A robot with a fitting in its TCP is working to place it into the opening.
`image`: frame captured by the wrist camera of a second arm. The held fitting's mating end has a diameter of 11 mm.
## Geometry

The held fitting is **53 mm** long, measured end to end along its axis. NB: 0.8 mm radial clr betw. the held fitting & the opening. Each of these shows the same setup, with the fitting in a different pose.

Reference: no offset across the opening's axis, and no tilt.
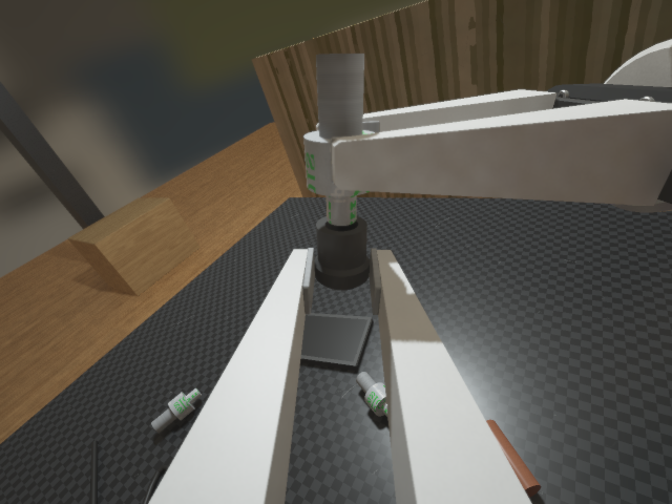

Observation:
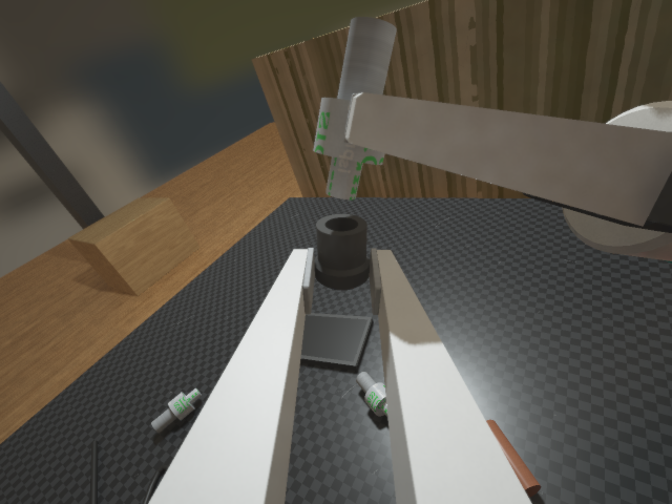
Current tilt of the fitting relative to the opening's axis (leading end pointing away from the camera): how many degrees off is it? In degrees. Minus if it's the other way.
-10
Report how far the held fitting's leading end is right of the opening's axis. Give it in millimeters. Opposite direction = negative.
-0.3

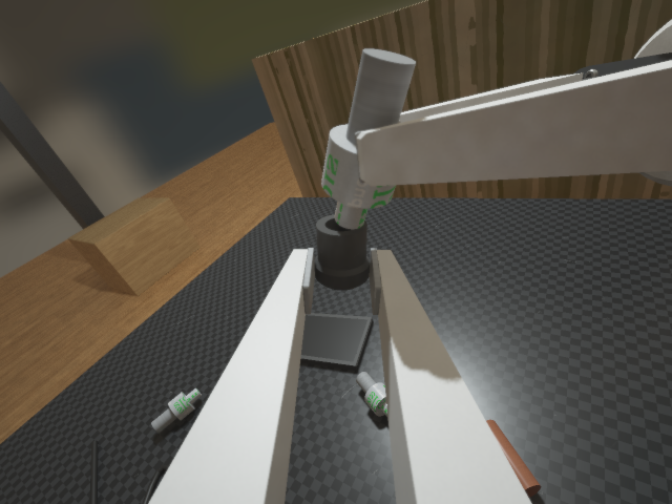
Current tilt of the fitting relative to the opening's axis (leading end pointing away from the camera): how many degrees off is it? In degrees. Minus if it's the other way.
11
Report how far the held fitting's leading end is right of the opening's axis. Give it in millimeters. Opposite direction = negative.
2.7

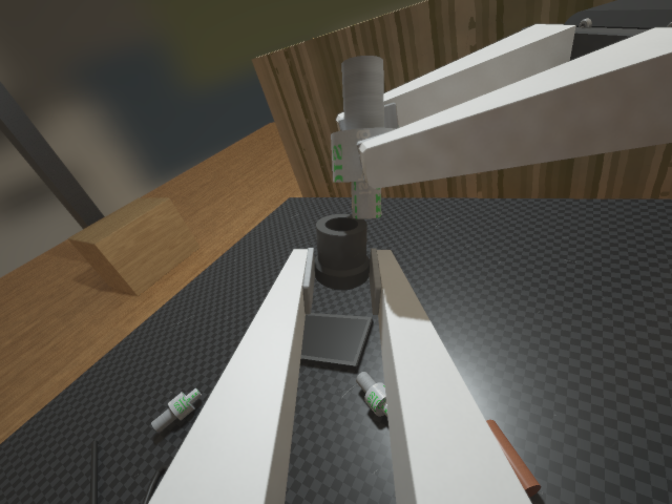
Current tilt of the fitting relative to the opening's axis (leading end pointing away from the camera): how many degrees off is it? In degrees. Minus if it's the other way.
-17
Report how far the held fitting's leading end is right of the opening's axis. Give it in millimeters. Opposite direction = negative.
9.5

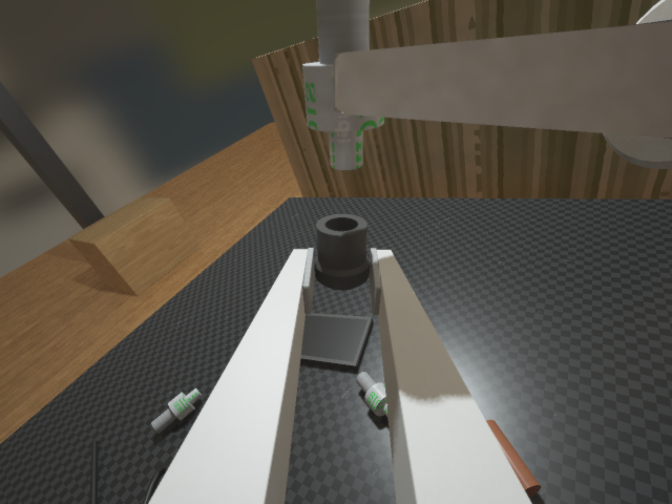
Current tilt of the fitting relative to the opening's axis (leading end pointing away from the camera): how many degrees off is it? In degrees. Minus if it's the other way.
3
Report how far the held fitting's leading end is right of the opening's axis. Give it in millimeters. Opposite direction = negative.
1.9

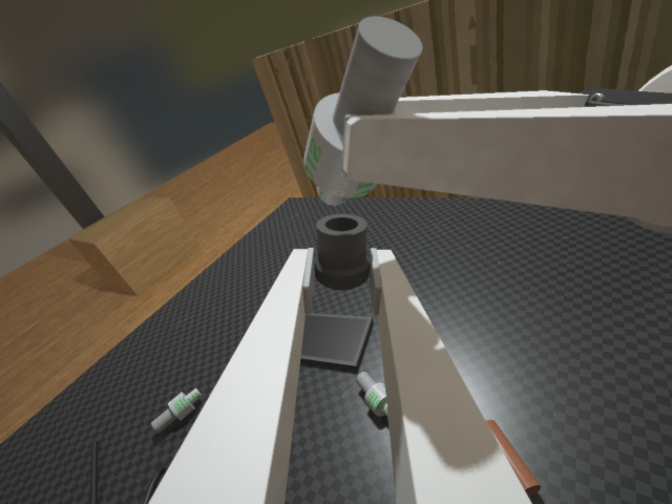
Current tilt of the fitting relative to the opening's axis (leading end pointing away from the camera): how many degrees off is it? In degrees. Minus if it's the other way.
32
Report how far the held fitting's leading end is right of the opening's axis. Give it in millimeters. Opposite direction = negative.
-3.2

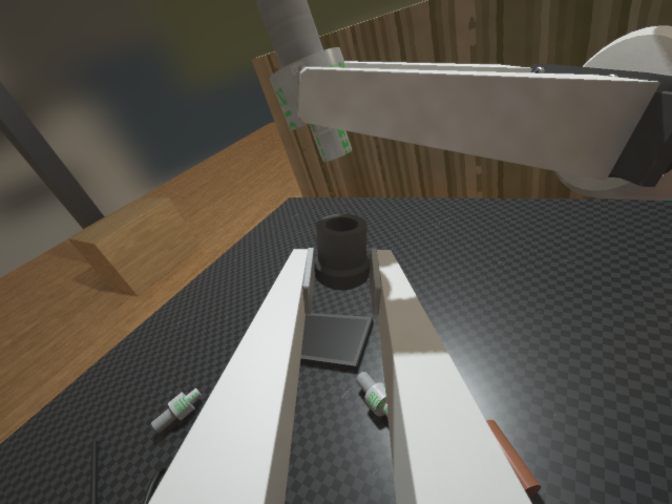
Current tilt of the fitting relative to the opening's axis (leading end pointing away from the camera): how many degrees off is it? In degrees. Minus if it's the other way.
-6
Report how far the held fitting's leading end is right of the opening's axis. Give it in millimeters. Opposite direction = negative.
-1.1

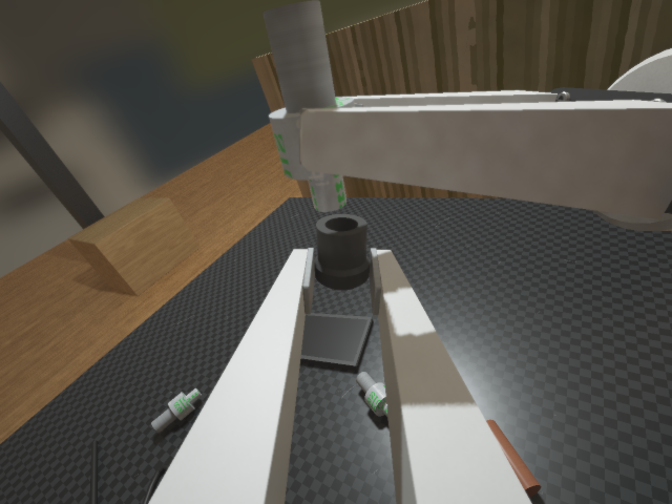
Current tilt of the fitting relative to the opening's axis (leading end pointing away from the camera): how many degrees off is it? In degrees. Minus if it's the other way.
3
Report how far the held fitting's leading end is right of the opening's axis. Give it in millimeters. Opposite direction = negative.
-3.8
